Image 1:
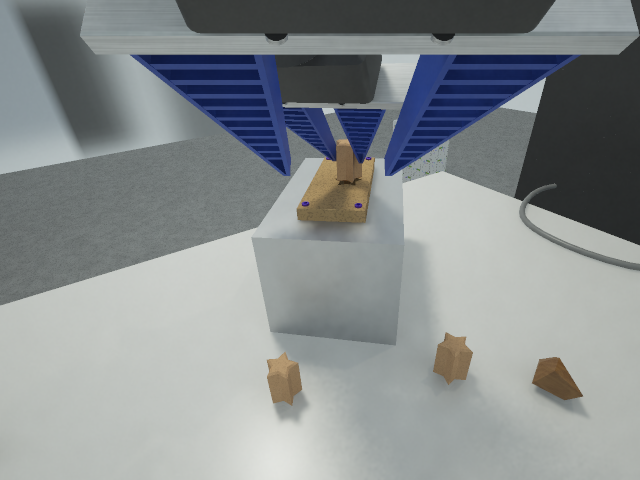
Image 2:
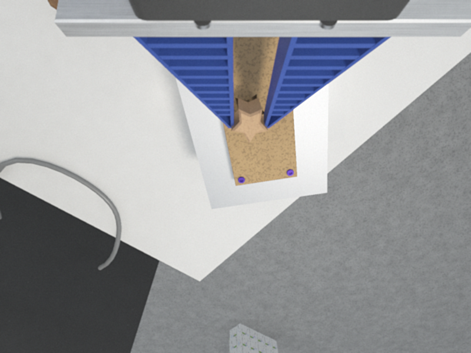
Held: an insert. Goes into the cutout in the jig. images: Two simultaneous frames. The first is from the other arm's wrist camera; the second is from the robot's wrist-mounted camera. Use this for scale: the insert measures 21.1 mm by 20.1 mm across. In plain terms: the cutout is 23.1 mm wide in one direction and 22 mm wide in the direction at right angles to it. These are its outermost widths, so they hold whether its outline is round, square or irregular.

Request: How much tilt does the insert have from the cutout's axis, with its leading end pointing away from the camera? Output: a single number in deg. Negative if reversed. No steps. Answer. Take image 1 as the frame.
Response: 1

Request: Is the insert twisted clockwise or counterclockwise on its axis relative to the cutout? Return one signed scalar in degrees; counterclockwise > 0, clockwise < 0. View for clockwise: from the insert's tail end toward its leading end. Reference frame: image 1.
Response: -10

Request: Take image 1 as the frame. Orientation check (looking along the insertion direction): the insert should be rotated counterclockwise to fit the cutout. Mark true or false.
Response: True

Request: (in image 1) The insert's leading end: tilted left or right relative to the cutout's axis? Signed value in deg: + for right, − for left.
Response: 0

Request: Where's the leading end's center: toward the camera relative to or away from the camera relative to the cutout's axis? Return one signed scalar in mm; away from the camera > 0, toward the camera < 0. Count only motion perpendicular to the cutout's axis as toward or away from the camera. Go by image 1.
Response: 0
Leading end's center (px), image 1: (348, 178)
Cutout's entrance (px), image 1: (347, 180)
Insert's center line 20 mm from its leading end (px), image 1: (348, 154)
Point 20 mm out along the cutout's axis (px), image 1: (347, 156)
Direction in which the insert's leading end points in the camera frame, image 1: [0.06, 0.84, 0.54]
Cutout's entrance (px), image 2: (248, 110)
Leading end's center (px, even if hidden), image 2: (247, 111)
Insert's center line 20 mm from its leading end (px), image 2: (249, 120)
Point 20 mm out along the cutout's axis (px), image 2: (250, 119)
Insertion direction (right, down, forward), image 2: [-0.01, -0.50, 0.86]
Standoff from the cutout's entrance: 2 mm
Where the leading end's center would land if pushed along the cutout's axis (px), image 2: (247, 110)
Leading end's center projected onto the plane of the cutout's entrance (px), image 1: (348, 180)

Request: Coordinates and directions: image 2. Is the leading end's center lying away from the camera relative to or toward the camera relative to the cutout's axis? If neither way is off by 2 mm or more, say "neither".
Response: neither

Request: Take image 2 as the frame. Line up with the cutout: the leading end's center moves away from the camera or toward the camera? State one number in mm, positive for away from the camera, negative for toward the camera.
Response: 0
